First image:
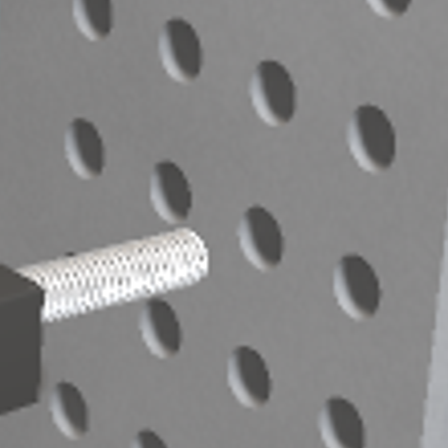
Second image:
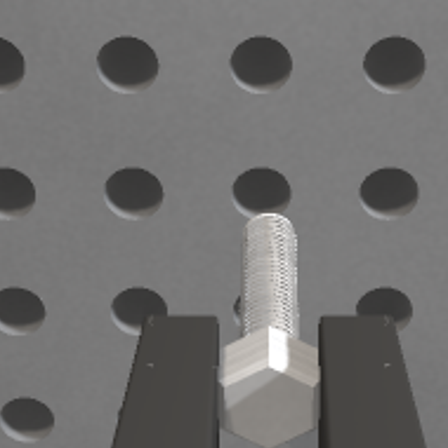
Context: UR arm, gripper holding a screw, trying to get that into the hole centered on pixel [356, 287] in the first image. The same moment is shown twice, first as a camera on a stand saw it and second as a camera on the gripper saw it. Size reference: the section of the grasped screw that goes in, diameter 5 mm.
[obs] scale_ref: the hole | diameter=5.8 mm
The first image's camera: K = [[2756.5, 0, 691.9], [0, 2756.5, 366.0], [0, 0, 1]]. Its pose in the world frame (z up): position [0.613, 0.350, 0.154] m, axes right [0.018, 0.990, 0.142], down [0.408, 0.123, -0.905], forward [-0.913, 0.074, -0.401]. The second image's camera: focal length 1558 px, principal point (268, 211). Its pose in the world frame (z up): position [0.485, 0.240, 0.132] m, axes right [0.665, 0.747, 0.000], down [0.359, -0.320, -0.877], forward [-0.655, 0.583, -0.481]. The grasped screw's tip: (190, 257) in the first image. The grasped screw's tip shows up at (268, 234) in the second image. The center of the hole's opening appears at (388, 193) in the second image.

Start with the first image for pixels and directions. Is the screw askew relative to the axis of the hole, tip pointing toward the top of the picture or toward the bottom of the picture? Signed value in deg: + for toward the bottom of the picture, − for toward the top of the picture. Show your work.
Tip at (190, 257)
10 mm back along its center line: (97, 280)
If it were straight, that would be at (97, 280)
The difference has a component of 0.0 px toward the bottom of the picture
At about 12.0 px/mm, that's 0.0 / 12.0 = 0.0 mm
Its tail end leans asin(0.0 / 10) = 0° that way
Answer: 0

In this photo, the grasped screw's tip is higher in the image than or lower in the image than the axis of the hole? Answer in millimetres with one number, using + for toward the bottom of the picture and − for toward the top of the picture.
-6.1

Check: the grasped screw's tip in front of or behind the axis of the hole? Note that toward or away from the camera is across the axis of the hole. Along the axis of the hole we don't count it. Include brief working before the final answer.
The first image: tip at (190, 257), hole at (356, 287)
The second image: tip at (268, 234), hole at (388, 193)
Let g be the gap along the axis, d the offset away from the first image's camera, and s the offset downward in the first image
s ≈ -6.1 mm
In the first image it looks 13.0 mm out along the axis: 0.76 g + 0.65 d + 0.01 s = 13.0
In the second image it looks -11.5 mm across the axis (right is positive): -0.94 d + 0.35 s = -11.5
Solving: g = 8.7 mm, d = 10.0 mm
Answer: behind

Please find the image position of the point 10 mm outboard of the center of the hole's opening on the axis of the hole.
(268, 311)

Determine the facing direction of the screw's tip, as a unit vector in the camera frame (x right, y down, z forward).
[0.65, -0.22, 0.73]

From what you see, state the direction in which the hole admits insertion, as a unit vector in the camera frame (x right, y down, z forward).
[0.65, -0.22, 0.73]

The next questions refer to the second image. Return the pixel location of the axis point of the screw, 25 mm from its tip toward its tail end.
(268, 392)

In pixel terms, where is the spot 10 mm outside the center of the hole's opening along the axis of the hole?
(396, 245)

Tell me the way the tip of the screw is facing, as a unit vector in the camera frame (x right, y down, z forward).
[0.00, -0.48, 0.88]

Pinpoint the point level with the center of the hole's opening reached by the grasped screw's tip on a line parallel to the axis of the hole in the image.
(268, 190)

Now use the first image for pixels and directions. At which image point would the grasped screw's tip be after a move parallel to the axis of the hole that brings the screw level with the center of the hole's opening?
(266, 237)

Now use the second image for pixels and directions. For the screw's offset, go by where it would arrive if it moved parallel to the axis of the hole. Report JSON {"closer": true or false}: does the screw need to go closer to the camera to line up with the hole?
{"closer": false}

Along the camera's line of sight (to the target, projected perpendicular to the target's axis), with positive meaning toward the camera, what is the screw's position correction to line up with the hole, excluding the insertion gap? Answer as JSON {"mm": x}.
{"mm": -1.3}
